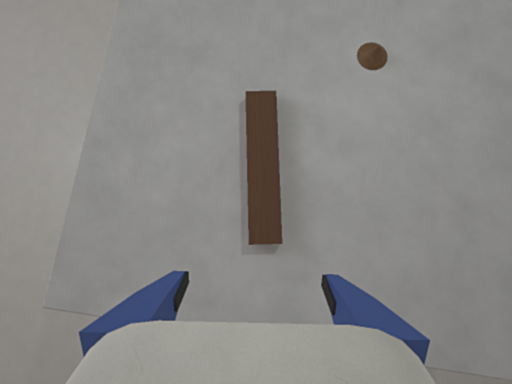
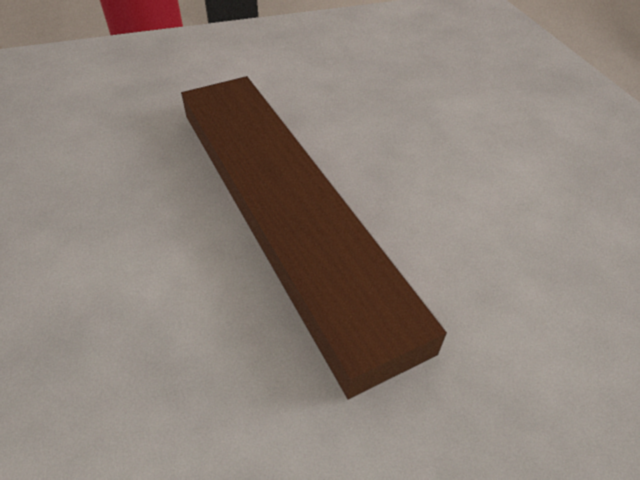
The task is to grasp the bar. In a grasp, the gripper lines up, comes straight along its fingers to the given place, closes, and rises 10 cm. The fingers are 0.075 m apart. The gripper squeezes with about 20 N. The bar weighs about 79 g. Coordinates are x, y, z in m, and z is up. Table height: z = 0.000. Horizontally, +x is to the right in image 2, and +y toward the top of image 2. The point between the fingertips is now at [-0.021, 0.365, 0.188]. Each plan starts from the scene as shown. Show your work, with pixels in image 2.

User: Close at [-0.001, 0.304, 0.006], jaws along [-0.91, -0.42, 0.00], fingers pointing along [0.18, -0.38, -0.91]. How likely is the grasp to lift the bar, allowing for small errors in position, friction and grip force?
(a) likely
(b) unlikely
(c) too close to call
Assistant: Open fingertips: [182, 166] and [314, 131]
Their height above the table: 0.006 m
Way in: clear.
The fingers overlap it by 0.014 m from their tips.
Width at the pads: 0.040 m
Once gripped, the pads press on it head-on.
Weight: about 79 g
Center of mass: [285, 199]
The pads can hold that.
Answer: a

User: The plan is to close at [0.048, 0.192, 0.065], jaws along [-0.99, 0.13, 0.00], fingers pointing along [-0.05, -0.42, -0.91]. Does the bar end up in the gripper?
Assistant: Open fingertips: [242, 214] and [491, 241]
Their height above the table: 0.065 m
Way in: clear.
Between the pads: nothing. They close 0.051 m short of it.
Answer: No

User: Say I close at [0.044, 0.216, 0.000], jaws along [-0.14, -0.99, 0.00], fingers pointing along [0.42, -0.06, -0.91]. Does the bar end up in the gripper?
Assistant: Open fingertips: [328, 369] and [348, 227]
Their height above the table: 0.000 m
Way in: a finger hits the bar at [326, 198].
Answer: No

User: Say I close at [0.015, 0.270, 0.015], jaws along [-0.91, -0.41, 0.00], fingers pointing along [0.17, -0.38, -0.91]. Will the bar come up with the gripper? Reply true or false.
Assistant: Open fingertips: [201, 200] and [347, 159]
Their height above the table: 0.015 m
Way in: clear.
The fingers overlap it by 0.004 m from their tips.
Width at the pads: 0.040 m
Once gripped, the pads press on it head-on.
Weight: about 79 g
Center of mass: [285, 199]
The pads can hold that.
Answer: true

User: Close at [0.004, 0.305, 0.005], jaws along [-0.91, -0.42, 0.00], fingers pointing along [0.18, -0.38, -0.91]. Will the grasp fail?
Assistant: Open fingertips: [192, 166] and [323, 132]
Their height above the table: 0.005 m
Way in: clear.
The fingers overlap it by 0.015 m from their tips.
Width at the pads: 0.039 m
Once gripped, the pads press on it head-on.
Weight: about 79 g
Center of mass: [285, 199]
The pads can hold that.
Answer: No

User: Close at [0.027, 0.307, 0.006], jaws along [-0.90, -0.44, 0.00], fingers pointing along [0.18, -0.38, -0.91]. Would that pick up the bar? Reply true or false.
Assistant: Open fingertips: [239, 164] and [365, 128]
Their height above the table: 0.006 m
Way in: a finger hits the bar at [230, 138].
Answer: false

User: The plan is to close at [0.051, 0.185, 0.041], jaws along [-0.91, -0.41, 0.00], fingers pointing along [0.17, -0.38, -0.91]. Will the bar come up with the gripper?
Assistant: Open fingertips: [259, 334] and [463, 258]
Their height above the table: 0.041 m
Way in: clear.
Between the pads: nothing. They close 0.025 m short of it.
Answer: No
